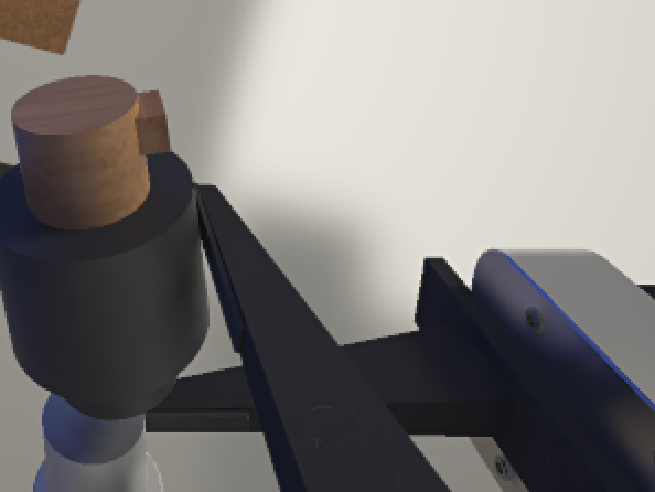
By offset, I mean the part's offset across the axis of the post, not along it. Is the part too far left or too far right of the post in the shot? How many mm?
Right, 5 mm
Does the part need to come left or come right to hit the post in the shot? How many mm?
Left, 5 mm
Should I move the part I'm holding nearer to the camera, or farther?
I should move it nearer.
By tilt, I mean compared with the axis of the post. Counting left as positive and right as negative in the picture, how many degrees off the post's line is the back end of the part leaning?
5.7°
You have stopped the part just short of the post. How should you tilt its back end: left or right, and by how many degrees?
Right, 5.7°
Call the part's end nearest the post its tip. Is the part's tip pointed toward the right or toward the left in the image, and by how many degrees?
Toward the right, 5.7°
